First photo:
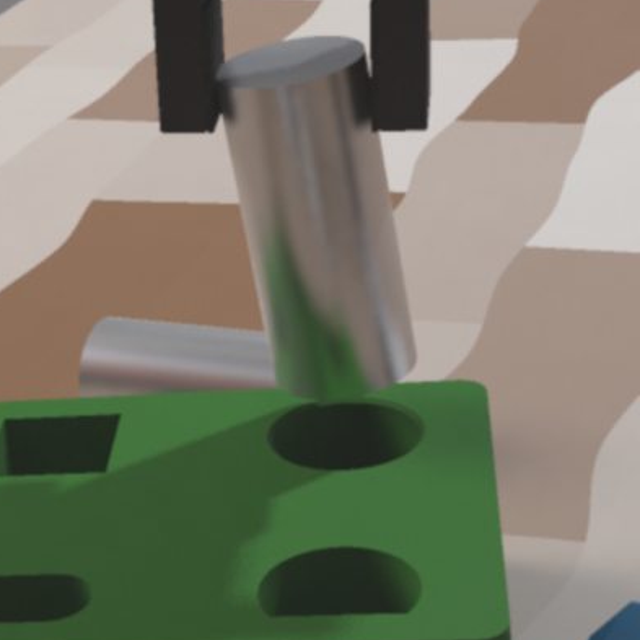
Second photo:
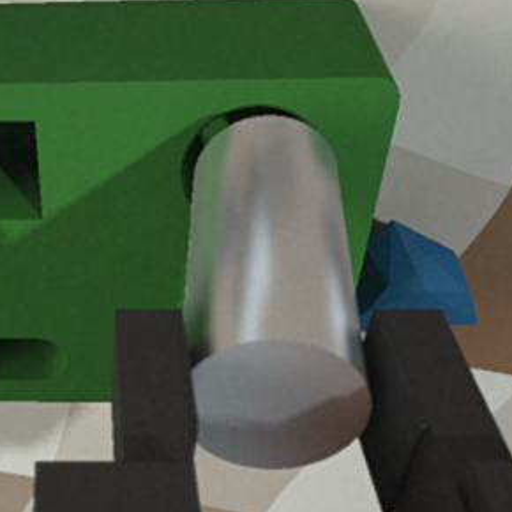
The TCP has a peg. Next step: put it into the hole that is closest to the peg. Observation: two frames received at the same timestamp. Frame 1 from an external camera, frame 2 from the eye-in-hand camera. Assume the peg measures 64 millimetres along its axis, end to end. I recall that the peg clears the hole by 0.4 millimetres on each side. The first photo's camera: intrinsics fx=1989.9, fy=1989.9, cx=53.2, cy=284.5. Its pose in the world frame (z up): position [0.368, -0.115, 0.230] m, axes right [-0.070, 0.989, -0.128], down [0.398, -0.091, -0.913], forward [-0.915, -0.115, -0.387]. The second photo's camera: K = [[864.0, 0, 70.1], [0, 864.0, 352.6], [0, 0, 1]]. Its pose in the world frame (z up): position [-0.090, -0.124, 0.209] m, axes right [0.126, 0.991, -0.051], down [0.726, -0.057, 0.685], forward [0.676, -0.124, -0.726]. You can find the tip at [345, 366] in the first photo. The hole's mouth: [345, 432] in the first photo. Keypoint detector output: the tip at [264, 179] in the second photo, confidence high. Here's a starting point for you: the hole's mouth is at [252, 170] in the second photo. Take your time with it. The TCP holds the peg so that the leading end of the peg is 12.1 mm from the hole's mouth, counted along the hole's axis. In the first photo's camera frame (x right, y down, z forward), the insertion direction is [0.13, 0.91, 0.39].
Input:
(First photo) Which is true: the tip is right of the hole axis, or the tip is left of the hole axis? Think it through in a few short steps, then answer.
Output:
Tip at [345, 366], hole at [345, 432]
Gap along the axis ≈ 12.1 mm
Pushed straight in, it lands at [349, 420]
Its miss has a component of 5.1 px right
Scale that way ≈ 5.05 px/mm
Offset = 5.1 / 5.05 = 1.0 mm
=> right
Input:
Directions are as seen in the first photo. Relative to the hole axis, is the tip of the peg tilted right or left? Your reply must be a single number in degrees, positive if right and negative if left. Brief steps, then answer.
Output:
Tip at [345, 366]
50 mm back along its center line: [302, 132]
If it were straight, that would be at [326, 129]
The difference has a component of 24.4 px left
At about 5.33 px/mm, that's 24.4 / 5.33 = 4.6 mm
Its back end leans asin(4.6 / 50) = 5° that way, so its tip points right
=> +5
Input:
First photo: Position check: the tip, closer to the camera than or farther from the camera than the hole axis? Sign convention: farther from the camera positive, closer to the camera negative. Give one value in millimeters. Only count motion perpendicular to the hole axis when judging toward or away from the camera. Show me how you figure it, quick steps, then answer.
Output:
The first photo: tip at [345, 366], hole at [345, 432]
The second photo: tip at [264, 179], hole at [252, 170]
Let g be the gap along the axis, d the offset away from the first photo's camera, and s the offset to the right in the first photo
s ≈ 1.0 mm
In the first photo it looks 13.1 mm out along the axis: 0.88 g + 0.47 d = 13.1
In the second photo it looks 2.4 mm out along the axis: 0.53 g - 0.83 d + 0.17 s = 2.4
Solving: g = 12.2 mm, d = 5.1 mm
=> +5.1
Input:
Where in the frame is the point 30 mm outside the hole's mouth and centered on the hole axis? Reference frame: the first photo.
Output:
[334, 295]
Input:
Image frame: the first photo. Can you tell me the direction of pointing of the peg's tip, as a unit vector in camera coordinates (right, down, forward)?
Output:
[0.22, 0.90, 0.37]
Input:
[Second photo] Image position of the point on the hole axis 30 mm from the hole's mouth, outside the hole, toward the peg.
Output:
[267, 252]
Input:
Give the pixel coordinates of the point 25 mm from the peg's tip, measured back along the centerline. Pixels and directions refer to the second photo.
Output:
[266, 253]
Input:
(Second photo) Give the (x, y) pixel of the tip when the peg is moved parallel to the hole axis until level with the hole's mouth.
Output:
[258, 149]
